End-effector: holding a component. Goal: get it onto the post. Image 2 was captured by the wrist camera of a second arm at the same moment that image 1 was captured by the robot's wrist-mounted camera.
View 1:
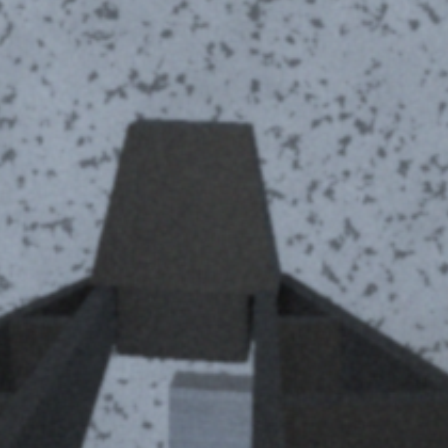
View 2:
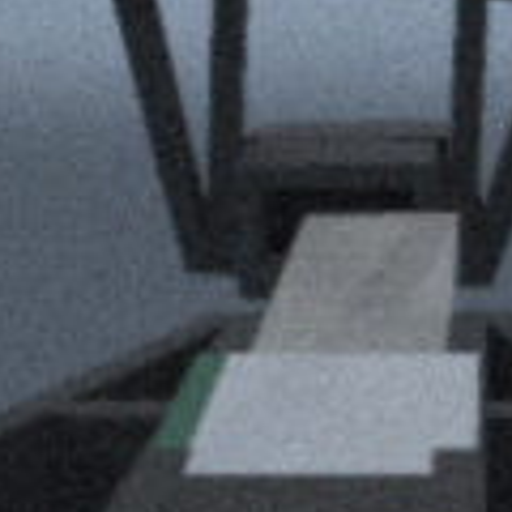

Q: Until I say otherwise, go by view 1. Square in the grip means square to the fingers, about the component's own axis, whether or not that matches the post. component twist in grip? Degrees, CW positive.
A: +4°
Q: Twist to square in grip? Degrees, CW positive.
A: -4°
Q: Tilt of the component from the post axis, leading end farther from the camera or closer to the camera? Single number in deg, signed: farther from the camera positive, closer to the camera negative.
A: 0
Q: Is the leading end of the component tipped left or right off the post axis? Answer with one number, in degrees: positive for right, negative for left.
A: 0
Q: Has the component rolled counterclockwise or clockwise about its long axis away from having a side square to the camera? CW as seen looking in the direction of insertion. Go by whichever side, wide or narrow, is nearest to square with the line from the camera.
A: Clockwise
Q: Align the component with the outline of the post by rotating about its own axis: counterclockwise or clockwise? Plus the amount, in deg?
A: 0 degrees
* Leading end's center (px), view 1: [186, 346]
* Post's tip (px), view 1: [217, 381]
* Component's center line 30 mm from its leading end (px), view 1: [191, 127]
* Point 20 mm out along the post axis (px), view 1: [220, 241]
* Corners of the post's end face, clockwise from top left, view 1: [176, 370], [264, 375], [261, 393], [168, 387]
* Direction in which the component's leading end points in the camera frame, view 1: [-0.03, 0.99, 0.10]
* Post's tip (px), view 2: [382, 255]
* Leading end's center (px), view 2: [336, 232]
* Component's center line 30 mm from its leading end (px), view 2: [360, 160]
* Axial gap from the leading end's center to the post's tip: 5 mm
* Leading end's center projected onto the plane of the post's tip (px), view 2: [331, 247]
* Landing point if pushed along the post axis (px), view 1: [186, 381]
